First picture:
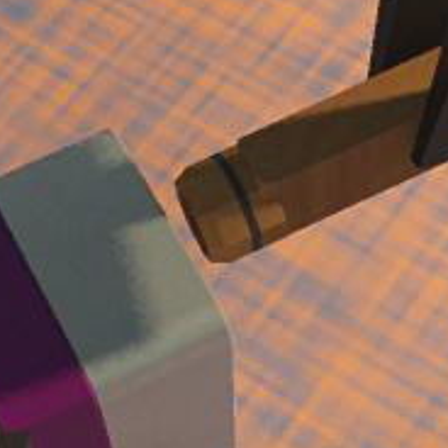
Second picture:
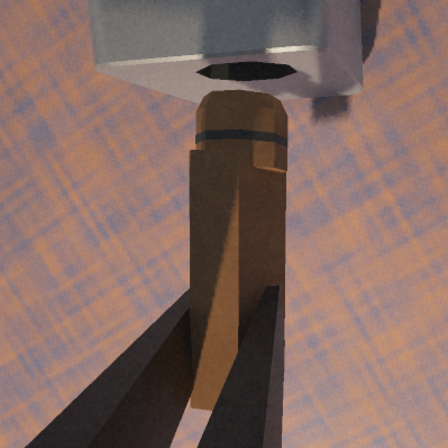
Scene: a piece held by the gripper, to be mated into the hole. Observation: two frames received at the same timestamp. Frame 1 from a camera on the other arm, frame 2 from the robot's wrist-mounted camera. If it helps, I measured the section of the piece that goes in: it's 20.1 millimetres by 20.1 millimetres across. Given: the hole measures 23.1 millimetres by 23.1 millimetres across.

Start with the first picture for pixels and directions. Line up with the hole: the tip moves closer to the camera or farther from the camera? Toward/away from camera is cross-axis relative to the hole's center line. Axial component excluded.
farther

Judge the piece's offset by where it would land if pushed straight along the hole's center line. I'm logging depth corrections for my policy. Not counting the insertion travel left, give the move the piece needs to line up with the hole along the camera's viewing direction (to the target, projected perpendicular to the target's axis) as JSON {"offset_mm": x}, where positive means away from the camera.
{"offset_mm": 4.4}

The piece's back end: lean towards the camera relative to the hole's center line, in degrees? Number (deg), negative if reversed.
6

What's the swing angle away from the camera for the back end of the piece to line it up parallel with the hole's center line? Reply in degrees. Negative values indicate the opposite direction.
6
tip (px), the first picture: (192, 222)
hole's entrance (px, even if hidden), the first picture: (163, 248)
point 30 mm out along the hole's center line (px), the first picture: (289, 190)
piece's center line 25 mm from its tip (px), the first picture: (301, 172)
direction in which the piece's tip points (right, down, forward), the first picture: [-0.91, 0.42, -0.05]
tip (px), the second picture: (242, 98)
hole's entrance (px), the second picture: (247, 72)
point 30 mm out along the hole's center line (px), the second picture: (256, 195)
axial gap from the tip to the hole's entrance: 6.9 mm
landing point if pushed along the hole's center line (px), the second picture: (240, 68)
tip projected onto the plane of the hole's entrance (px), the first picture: (162, 236)
